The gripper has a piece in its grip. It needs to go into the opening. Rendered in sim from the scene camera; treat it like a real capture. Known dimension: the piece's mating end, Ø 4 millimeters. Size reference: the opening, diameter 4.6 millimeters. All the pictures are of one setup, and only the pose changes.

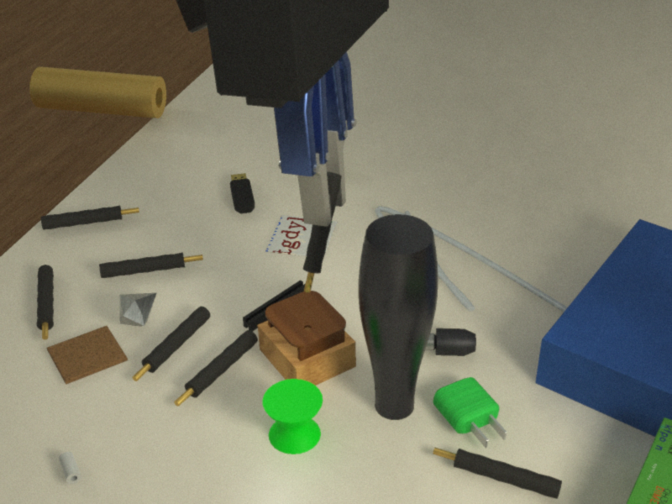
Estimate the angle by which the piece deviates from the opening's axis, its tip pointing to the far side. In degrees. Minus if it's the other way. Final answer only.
-21.0
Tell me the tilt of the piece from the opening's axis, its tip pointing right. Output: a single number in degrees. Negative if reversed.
-14.2
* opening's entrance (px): (307, 327)

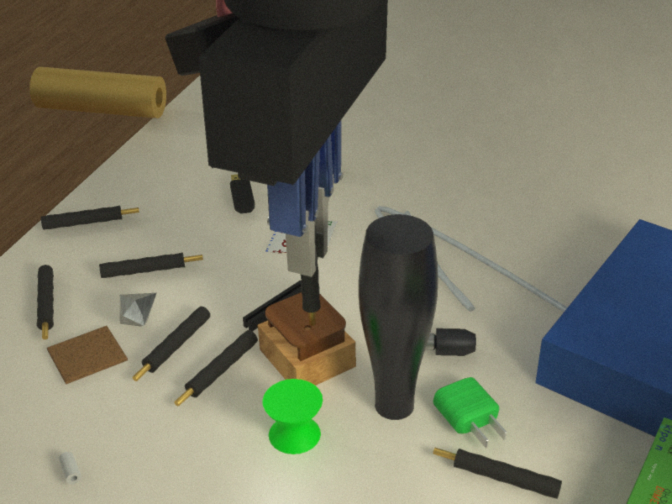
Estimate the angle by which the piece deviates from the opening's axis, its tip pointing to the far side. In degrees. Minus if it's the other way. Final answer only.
-0.7
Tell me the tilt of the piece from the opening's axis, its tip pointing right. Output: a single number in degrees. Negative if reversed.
1.0
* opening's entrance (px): (307, 327)

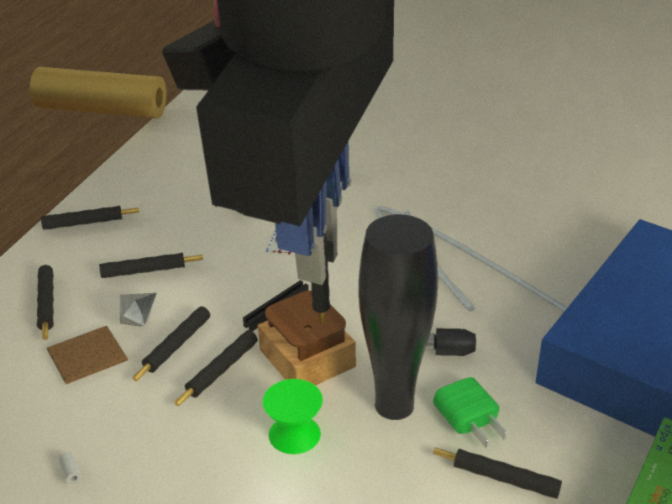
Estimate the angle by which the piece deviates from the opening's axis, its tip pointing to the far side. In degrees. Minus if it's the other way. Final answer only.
8.5
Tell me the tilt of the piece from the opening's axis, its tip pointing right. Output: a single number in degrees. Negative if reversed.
1.2
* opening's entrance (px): (307, 327)

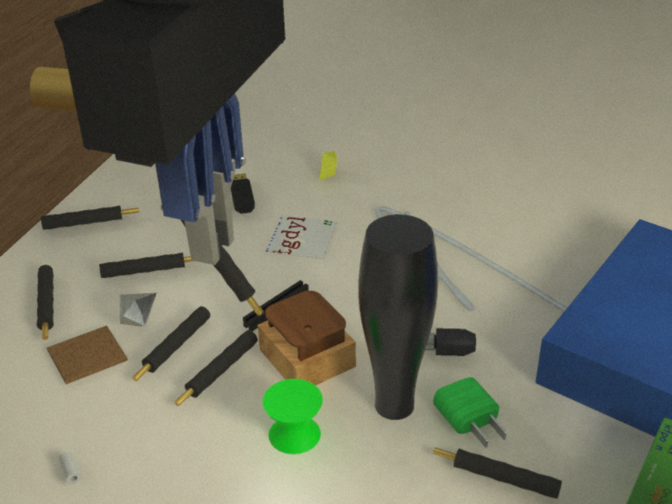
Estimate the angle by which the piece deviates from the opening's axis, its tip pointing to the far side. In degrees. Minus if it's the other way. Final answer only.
-16.1
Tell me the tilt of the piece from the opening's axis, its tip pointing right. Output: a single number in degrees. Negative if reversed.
29.9
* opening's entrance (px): (307, 327)

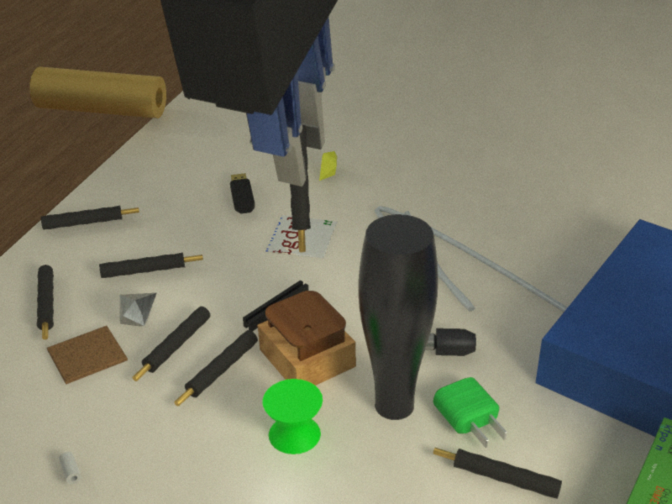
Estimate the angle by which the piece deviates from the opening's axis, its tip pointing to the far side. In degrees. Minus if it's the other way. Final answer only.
-27.8
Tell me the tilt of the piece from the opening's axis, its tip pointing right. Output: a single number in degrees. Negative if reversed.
0.1
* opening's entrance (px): (307, 327)
